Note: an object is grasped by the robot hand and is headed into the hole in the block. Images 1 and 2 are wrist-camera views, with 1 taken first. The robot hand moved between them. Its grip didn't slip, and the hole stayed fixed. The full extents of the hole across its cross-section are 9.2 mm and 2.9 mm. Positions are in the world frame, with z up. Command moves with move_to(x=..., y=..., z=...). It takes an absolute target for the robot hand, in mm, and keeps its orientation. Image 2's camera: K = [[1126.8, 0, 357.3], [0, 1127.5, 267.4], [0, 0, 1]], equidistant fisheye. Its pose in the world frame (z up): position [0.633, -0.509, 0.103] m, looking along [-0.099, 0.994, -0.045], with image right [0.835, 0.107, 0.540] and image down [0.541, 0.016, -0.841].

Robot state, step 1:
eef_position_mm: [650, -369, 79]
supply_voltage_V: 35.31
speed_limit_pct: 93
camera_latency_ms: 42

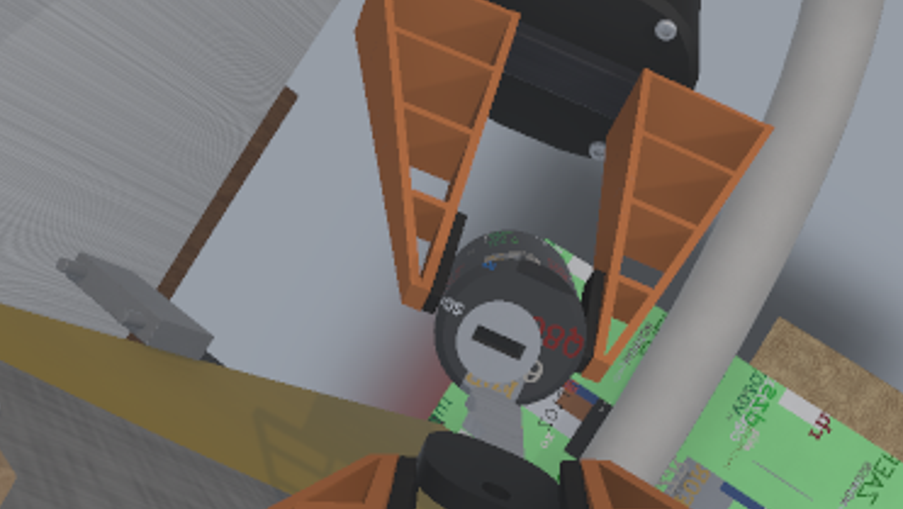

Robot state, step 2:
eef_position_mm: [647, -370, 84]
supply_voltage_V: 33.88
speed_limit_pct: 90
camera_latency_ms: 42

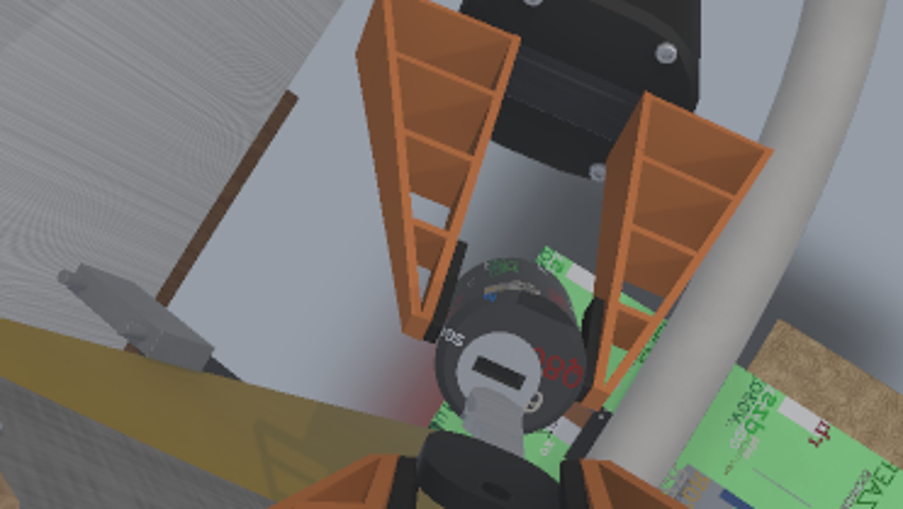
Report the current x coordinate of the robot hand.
647 mm

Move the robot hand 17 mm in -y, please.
move_to(x=647, y=-387, z=84)
